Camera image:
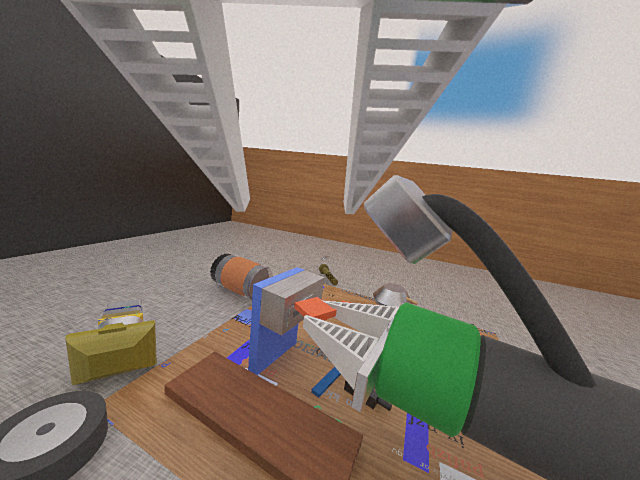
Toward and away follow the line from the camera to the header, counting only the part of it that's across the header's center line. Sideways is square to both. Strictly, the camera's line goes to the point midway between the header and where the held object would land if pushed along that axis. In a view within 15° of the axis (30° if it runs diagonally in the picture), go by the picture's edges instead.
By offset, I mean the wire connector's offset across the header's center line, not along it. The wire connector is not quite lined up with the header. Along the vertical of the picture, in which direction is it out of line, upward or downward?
Upward

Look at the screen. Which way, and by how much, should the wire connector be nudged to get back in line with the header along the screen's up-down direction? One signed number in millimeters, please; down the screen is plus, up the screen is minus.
+7.4 mm

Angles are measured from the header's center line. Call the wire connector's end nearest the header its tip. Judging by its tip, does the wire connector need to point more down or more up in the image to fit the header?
down

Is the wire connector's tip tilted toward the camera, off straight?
No.

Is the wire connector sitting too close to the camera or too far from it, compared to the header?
Too close

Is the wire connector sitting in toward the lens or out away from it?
in

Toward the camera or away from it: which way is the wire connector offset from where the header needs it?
Toward
